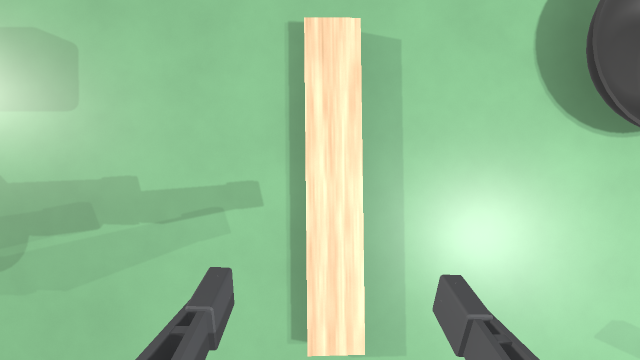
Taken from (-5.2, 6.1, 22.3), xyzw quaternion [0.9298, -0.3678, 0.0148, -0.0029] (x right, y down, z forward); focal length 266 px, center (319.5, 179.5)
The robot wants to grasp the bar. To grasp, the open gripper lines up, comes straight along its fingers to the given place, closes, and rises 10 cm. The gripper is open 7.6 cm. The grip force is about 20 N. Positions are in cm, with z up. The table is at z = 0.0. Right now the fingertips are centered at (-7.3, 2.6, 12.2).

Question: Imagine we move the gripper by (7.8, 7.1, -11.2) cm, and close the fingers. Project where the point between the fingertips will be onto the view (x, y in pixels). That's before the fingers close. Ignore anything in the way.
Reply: (334, 102)

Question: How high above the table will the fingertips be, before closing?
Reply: 1.0 cm

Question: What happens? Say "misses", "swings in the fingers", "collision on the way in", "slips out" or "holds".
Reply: holds

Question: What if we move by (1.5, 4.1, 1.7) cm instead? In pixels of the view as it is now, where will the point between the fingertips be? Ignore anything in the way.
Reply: (283, 183)

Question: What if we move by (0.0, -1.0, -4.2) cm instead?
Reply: (341, 272)
